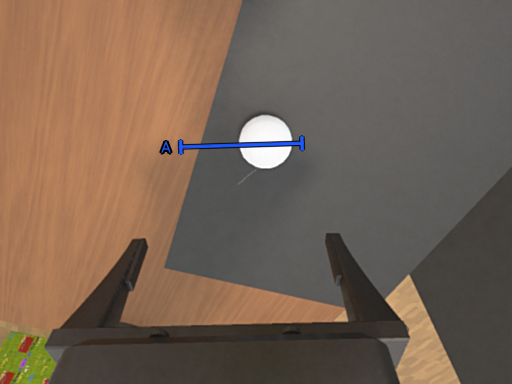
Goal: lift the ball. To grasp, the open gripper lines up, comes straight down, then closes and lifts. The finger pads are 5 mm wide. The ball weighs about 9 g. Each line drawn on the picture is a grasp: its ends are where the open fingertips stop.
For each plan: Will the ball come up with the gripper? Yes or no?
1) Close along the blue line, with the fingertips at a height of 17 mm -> Yes
